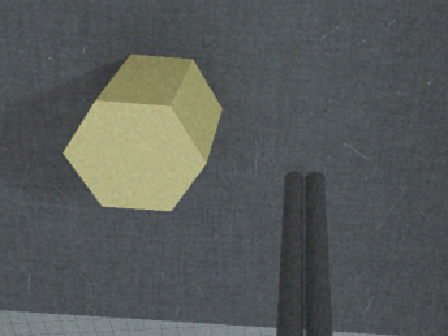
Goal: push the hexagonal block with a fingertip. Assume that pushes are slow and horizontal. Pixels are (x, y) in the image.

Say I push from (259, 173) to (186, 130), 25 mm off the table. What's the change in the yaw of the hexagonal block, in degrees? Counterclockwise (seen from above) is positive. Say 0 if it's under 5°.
19
